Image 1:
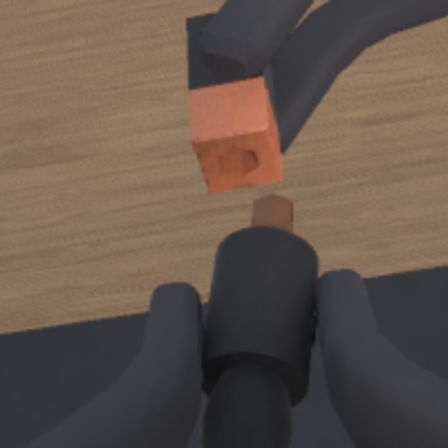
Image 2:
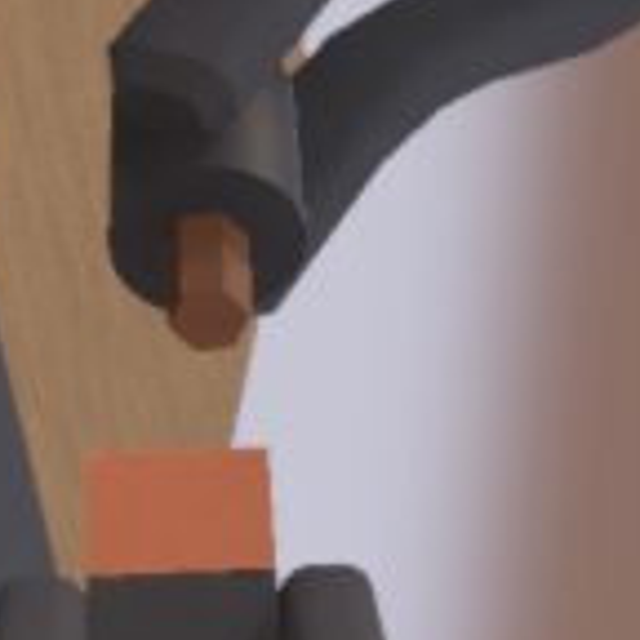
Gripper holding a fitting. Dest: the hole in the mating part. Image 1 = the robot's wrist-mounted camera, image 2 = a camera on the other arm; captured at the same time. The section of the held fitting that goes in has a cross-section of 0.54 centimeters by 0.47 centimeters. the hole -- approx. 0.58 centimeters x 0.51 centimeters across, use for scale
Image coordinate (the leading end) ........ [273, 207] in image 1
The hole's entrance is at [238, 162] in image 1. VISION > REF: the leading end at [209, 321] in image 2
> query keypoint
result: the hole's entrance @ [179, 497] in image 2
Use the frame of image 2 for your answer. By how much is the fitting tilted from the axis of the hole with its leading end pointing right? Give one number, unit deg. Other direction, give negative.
-1
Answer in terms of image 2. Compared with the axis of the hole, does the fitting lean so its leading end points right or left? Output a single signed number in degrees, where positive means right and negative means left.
-1
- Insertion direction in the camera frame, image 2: [0.04, 0.81, -0.58]
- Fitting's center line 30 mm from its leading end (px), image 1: [247, 425]
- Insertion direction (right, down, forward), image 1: [-0.05, -0.79, 0.61]
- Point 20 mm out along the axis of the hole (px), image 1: [247, 288]
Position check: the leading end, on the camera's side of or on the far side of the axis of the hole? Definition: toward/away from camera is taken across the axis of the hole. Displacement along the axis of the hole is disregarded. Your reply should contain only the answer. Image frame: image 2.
Camera's side
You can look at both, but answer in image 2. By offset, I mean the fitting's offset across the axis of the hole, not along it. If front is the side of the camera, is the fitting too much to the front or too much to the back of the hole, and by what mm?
Too much to the front, 4.3 mm.
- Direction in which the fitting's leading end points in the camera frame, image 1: [0.12, -0.80, 0.59]
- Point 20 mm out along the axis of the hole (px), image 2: [171, 257]
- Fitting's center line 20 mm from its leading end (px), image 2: [203, 140]
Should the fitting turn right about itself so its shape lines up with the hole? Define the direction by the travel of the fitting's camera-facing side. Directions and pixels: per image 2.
Yes
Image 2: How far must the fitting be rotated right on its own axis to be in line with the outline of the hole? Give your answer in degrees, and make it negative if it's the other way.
8
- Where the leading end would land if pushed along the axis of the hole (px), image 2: [215, 451]
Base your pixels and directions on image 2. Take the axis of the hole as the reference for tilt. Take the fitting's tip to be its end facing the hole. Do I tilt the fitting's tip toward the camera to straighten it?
No.
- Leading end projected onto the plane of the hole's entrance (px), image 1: [267, 144]
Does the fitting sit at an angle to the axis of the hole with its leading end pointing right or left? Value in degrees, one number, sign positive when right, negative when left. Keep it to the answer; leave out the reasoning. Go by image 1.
9
